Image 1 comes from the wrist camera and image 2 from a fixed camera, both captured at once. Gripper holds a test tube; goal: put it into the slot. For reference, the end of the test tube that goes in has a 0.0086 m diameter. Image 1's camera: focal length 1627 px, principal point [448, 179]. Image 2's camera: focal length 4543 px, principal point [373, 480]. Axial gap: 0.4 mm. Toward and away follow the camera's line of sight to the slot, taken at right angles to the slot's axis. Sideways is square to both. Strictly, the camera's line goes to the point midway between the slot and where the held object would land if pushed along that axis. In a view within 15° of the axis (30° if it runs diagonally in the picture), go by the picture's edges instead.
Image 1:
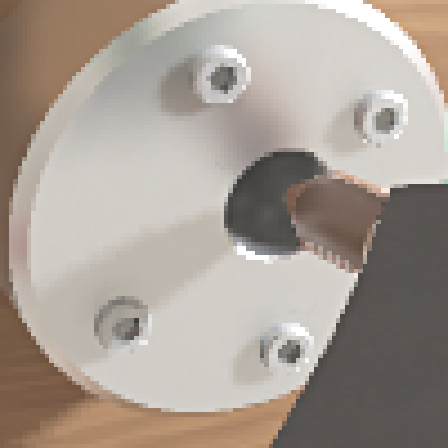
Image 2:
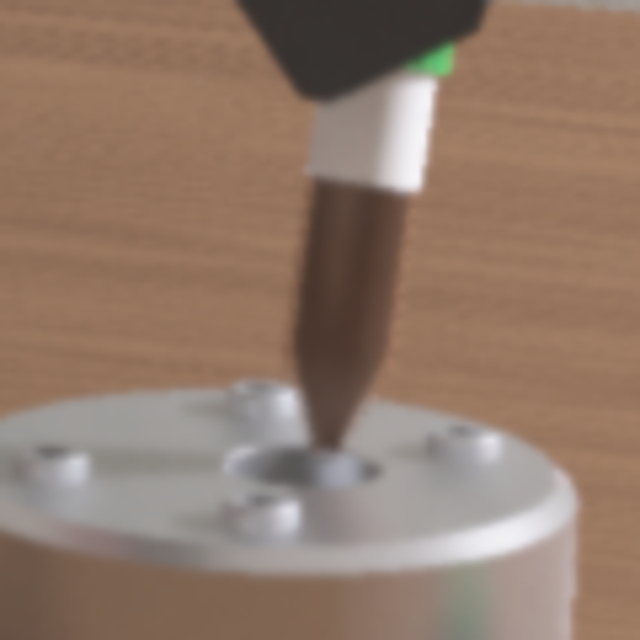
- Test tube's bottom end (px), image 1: [294, 196]
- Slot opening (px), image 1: [281, 205]
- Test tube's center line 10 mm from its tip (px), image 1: [342, 219]
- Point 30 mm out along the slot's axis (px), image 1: [422, 347]
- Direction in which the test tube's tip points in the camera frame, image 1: [-0.55, -0.22, 0.81]
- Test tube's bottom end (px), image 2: [323, 459]
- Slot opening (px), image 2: [303, 465]
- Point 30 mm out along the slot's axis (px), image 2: [320, 77]
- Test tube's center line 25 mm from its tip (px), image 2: [369, 135]
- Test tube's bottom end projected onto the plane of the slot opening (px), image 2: [323, 464]
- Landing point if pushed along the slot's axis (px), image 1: [293, 194]
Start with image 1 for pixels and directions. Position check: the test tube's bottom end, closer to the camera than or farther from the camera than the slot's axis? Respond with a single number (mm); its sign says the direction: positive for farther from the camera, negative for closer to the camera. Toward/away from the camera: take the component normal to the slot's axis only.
+0.1
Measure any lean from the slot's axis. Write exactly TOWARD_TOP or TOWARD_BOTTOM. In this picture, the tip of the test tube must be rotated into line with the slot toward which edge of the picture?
TOWARD_TOP
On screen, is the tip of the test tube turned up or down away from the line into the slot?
down
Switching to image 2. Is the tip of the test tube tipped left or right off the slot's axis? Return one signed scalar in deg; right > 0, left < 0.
-5.5
